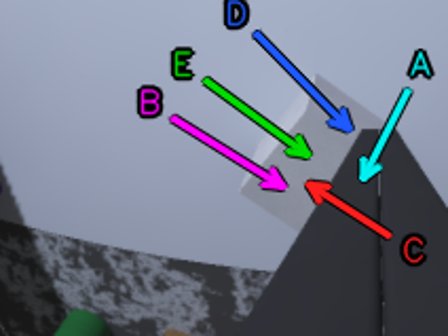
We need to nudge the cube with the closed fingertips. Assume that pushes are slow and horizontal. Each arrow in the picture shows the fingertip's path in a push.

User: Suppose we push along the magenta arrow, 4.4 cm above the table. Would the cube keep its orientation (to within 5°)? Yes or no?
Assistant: No
